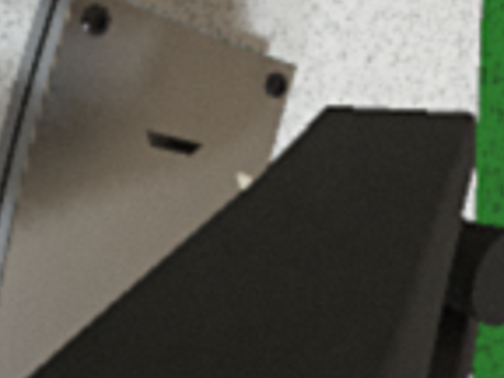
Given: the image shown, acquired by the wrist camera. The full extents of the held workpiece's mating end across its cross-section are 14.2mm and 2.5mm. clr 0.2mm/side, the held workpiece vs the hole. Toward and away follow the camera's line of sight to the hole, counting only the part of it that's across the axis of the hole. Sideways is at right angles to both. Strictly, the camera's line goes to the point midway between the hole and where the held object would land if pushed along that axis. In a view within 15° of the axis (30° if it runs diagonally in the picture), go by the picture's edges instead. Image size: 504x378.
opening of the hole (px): (173, 144)
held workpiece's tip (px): (262, 184)
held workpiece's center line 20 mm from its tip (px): (347, 219)
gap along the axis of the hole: 27 mm
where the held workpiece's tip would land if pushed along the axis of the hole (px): (173, 144)
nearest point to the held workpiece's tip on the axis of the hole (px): (262, 184)
